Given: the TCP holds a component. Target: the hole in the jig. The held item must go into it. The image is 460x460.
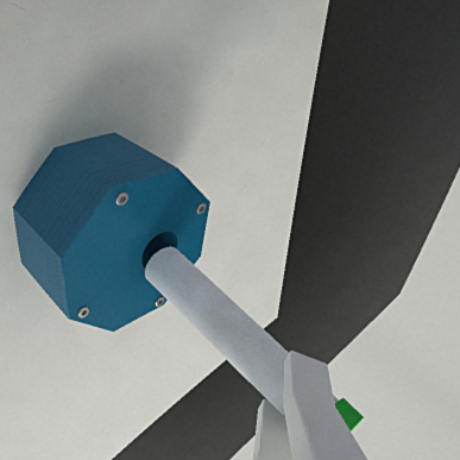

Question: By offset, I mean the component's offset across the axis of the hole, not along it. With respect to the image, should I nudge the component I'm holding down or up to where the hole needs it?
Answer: up
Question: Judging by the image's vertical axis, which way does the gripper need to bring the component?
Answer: Up
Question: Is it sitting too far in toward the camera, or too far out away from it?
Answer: Too far in toward the camera
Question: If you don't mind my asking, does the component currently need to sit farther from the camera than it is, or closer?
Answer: farther
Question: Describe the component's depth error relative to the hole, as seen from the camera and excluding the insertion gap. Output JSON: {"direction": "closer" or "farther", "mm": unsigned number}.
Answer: {"direction": "closer", "mm": 2.3}
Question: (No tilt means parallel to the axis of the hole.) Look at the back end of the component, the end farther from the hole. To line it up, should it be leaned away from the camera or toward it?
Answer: Toward it
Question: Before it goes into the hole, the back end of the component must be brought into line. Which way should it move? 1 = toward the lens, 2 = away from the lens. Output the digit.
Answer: 1
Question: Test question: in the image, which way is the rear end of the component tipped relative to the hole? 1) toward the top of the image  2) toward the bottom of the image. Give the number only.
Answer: 2
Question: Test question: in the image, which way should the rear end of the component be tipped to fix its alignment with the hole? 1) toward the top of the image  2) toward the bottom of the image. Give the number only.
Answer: 1
